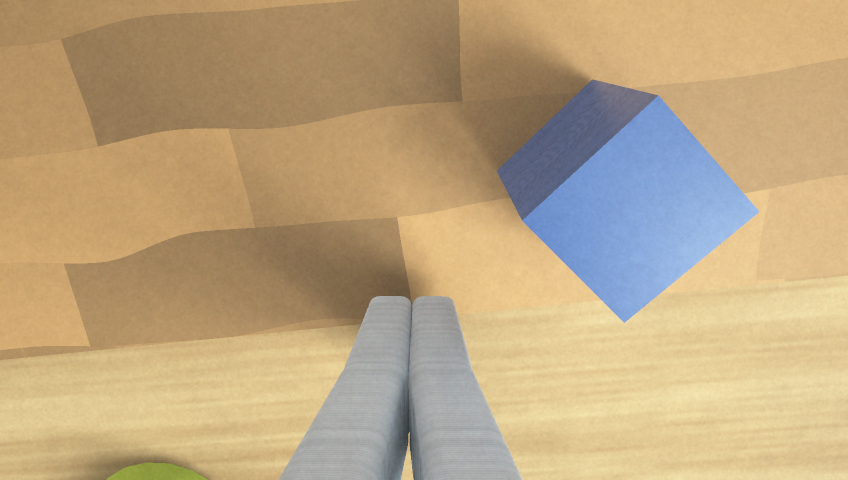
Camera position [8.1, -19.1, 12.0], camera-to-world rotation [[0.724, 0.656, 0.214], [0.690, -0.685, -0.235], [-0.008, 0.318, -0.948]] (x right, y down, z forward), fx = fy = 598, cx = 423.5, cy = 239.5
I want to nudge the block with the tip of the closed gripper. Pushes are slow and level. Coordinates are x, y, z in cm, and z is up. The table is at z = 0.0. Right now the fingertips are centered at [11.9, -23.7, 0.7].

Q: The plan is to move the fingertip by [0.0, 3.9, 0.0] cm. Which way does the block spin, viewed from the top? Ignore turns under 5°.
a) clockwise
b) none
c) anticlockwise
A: b

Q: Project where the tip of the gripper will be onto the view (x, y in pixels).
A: [551, 208]
